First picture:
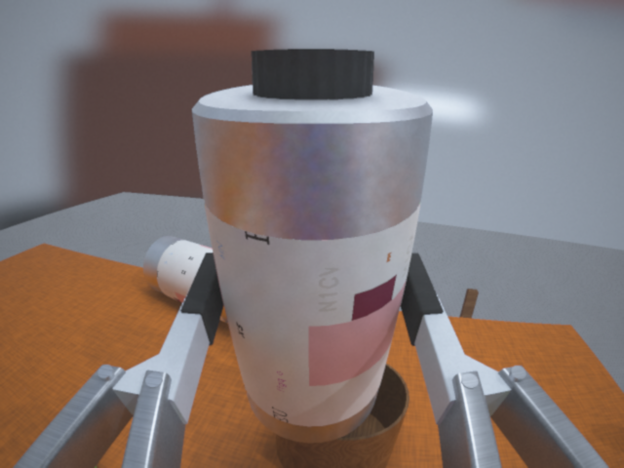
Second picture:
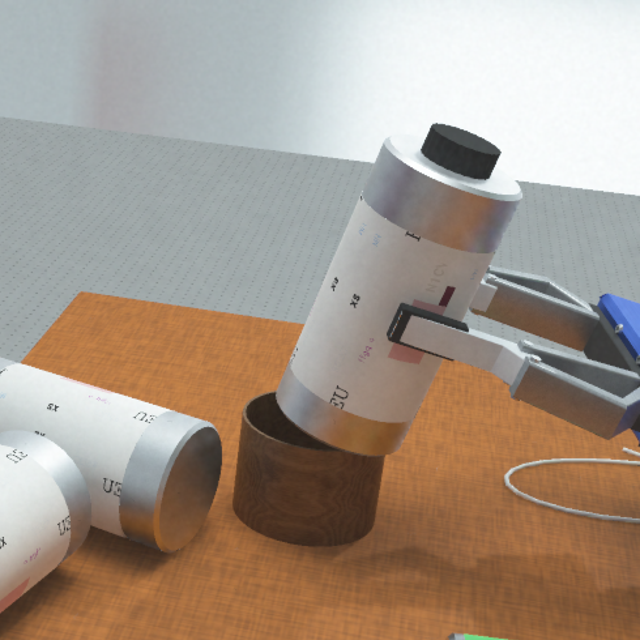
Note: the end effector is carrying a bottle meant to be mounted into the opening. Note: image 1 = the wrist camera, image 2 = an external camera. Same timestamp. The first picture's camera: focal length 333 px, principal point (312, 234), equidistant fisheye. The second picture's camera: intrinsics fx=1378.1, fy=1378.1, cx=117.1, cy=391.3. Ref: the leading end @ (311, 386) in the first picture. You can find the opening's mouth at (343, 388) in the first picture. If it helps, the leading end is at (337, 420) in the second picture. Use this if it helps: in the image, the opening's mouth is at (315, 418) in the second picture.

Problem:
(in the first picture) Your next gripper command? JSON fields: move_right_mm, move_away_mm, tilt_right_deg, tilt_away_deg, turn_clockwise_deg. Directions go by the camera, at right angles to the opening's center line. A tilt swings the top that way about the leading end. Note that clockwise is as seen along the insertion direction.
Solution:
{"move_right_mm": 16.6, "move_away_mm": 9.9, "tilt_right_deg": 1, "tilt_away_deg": 15, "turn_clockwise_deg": 0}
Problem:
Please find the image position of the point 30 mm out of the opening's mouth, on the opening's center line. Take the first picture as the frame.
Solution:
(350, 345)
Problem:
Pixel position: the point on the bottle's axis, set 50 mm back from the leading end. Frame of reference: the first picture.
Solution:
(312, 321)
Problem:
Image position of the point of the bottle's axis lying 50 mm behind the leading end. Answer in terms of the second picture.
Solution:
(377, 332)
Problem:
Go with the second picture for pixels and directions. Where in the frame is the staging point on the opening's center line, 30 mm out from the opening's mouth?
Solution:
(323, 363)
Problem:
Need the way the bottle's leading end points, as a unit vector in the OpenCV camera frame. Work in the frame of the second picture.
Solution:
[-0.31, 0.84, 0.44]
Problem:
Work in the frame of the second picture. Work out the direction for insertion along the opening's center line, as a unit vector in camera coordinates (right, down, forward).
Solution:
[-0.07, 0.91, 0.40]
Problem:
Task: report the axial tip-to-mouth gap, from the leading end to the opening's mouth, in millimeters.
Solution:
8.0 mm
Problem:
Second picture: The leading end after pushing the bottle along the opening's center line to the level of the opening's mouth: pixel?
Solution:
(335, 435)
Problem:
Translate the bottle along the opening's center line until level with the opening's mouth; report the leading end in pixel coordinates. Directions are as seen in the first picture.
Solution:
(310, 397)
